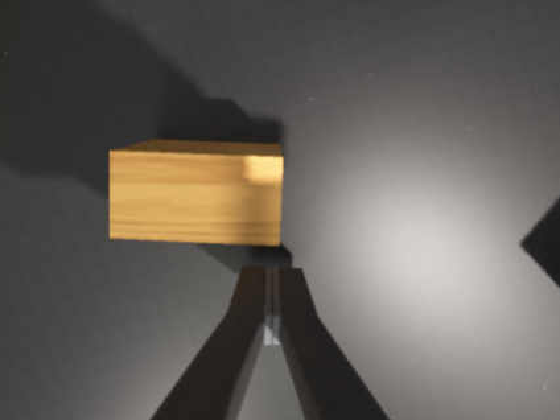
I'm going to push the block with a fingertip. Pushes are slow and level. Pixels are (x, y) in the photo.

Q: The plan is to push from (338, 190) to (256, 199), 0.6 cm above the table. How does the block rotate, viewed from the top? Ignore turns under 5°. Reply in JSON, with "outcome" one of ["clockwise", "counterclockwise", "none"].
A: {"outcome": "clockwise"}

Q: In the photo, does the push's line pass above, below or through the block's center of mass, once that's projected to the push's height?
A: Below it

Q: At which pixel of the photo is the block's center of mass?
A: (206, 184)
